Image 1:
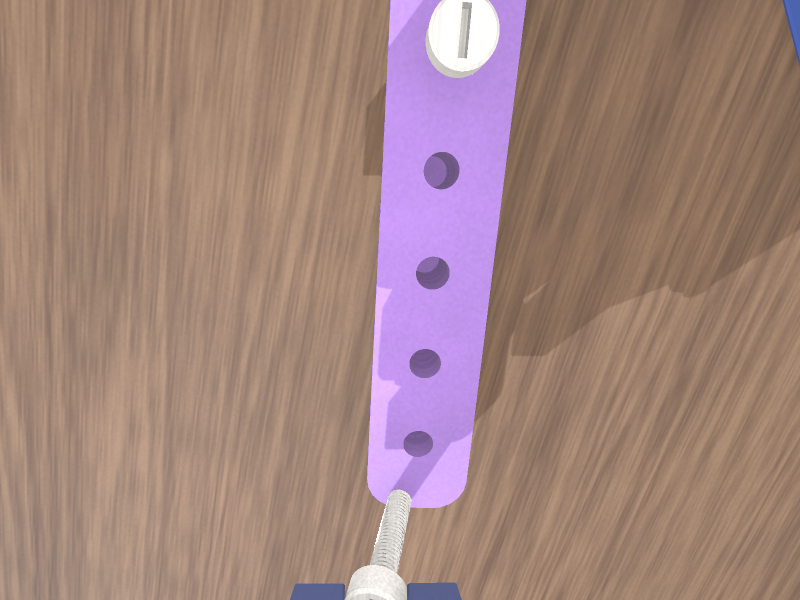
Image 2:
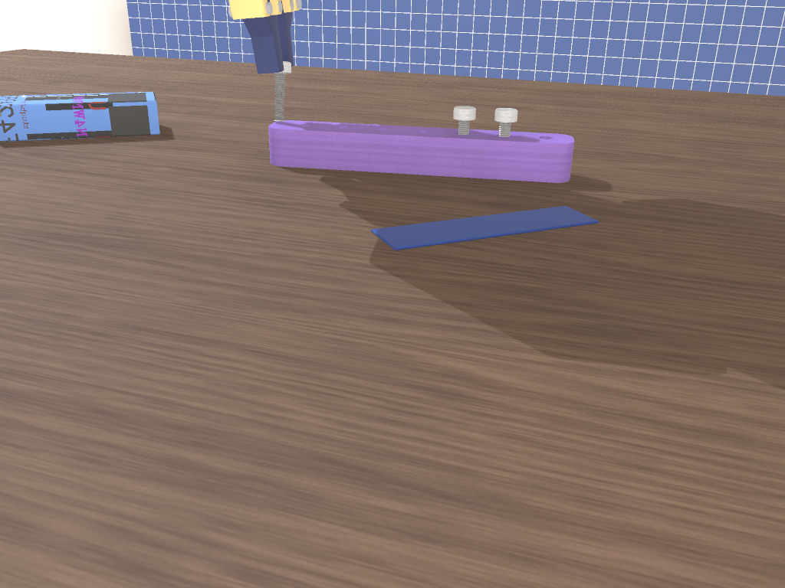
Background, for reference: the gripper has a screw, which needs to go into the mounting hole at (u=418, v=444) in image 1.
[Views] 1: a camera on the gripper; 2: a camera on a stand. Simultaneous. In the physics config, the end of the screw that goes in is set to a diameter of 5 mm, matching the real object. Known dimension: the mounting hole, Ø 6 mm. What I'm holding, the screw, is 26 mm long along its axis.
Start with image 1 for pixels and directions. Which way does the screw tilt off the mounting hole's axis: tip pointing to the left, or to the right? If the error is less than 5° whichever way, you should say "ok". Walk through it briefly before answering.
Tip at (399, 498)
20 mm back along its center line: (380, 582)
If it were straight, that would be at (405, 585)
The difference has a component of 24.6 px to the left
At about 6.1 px/mm, that's 24.6 / 6.1 = 4.0 mm
Its tail end leans asin(4.0 / 20) = 12° that way, so its tip points to the right
Answer: Right
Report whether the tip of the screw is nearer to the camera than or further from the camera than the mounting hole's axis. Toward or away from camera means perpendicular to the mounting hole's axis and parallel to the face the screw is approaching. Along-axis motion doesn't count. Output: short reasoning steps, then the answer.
Image 1: tip at (399, 498), mounting hole at (418, 444)
Image 2: tip at (279, 121), mounting hole at (305, 125)
Let g be the gap along the axis, d the offset away from image 1's camera, and s the offset to the right in image 1
s ≈ -4.8 mm
In image 1 it looks 10.3 mm out along the axis: 0.57 g + 0.82 d + 0.04 s = 10.3
In image 2 it looks 1.8 mm out along the axis: 0.98 g + 0.02 d - 0.19 s = 1.8
Solving: g = 0.7 mm, d = 12.3 mm
Answer: Further
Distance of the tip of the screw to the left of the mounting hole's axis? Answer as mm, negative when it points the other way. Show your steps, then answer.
Tip at (399, 498), mounting hole at (418, 444)
Gap along the axis ≈ 0.6 mm
Pushed straight in, it lands at (399, 496)
Its miss has a component of 23.5 px to the left
Scale that way ≈ 4.87 px/mm
Offset = 23.5 / 4.87 = 4.8 mm
Answer: 4.8
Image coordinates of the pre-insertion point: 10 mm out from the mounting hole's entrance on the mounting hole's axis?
(422, 476)
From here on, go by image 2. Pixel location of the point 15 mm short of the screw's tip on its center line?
(280, 86)
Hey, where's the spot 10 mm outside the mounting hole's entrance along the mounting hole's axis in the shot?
(304, 102)
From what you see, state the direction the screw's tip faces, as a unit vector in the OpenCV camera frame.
[-0.05, 0.98, 0.21]
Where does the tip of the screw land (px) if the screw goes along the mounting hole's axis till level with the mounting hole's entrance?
(279, 122)
